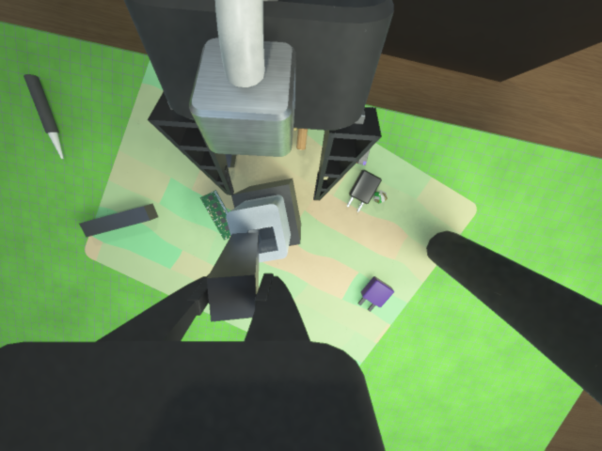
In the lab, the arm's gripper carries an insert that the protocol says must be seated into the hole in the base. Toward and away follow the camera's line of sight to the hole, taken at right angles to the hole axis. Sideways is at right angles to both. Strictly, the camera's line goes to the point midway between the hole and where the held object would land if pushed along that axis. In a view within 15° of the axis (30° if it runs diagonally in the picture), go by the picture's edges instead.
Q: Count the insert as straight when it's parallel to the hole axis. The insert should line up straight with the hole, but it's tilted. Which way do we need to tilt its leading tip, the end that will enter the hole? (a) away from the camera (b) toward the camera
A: b
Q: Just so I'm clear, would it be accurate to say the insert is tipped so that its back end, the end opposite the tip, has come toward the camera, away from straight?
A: Yes
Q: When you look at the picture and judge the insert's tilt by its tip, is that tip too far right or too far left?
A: The tip is too far left.
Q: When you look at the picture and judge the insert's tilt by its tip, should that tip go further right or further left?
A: The tip should go further right.
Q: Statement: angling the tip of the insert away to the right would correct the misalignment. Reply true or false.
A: true
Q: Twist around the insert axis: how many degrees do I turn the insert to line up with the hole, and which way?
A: 10°, counterclockwise
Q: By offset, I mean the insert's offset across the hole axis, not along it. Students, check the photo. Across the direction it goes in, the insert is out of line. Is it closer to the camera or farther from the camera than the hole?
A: Farther
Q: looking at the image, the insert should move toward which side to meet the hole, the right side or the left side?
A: the right side
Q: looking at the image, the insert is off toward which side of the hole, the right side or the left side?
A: the left side
